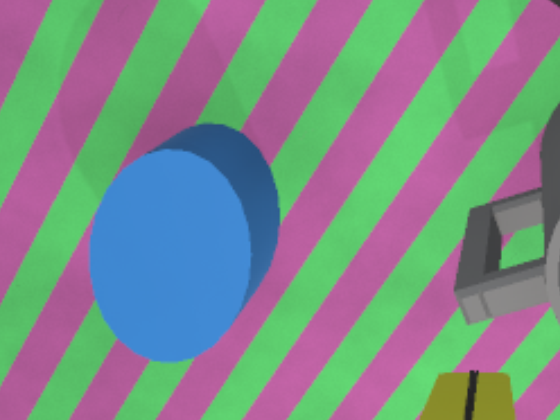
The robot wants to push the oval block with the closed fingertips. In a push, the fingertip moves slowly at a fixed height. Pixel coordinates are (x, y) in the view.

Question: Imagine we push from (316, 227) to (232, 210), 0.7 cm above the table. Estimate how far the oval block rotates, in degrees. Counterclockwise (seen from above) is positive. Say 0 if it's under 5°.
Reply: 16
